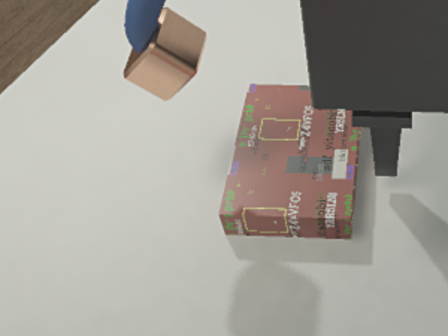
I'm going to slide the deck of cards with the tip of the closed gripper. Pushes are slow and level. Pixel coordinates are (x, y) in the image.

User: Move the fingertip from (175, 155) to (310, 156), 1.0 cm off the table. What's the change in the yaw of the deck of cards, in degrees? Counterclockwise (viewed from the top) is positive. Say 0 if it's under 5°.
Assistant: 0
